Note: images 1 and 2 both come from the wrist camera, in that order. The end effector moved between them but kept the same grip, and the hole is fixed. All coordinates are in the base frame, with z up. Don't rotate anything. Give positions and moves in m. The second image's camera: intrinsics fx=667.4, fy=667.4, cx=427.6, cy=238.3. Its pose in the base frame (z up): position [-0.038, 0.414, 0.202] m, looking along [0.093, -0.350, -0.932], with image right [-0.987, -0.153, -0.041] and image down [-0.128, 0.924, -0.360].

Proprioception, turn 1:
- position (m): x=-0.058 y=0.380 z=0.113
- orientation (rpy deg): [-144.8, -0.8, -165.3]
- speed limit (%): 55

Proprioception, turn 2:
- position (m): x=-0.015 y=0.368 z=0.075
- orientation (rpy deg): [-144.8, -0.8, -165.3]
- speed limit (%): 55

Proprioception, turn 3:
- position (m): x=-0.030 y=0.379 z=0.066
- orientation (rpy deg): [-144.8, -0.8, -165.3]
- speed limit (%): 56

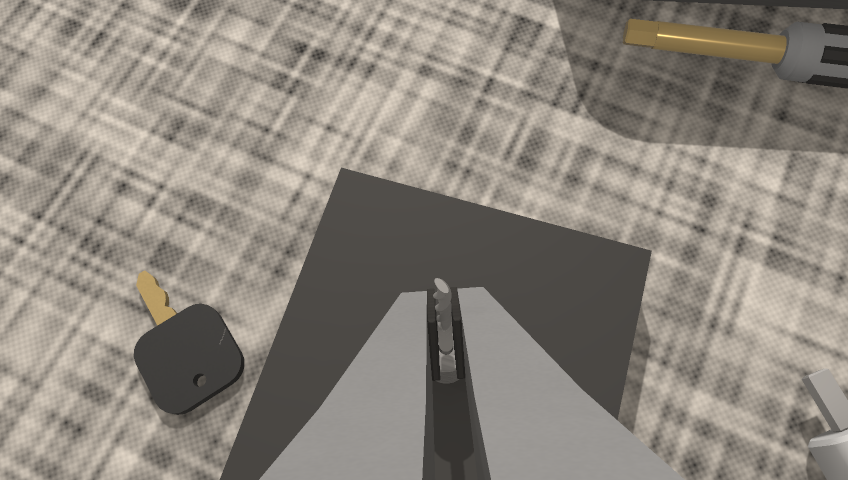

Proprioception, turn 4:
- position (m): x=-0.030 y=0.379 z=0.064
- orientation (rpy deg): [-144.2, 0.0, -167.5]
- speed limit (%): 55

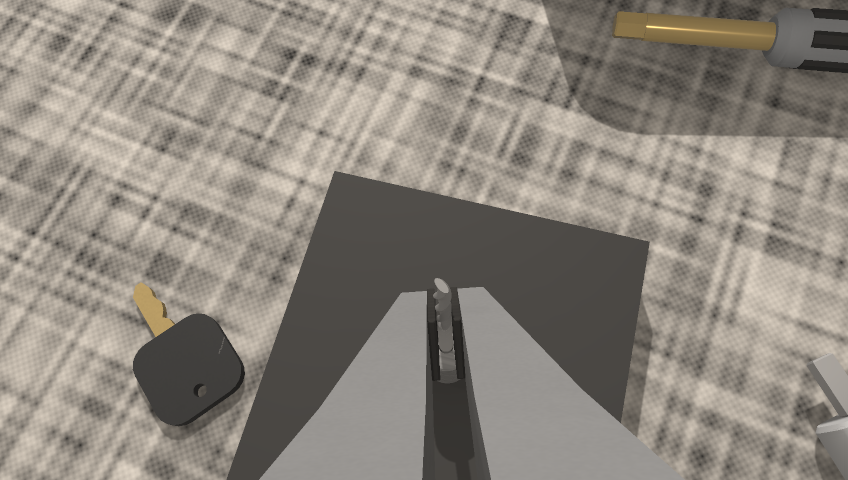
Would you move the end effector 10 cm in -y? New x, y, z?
x=-0.030 y=0.279 z=0.064

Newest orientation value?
[-144.2, 0.0, -167.5]

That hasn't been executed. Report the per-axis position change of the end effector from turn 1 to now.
x=0.028 y=-0.001 z=-0.049
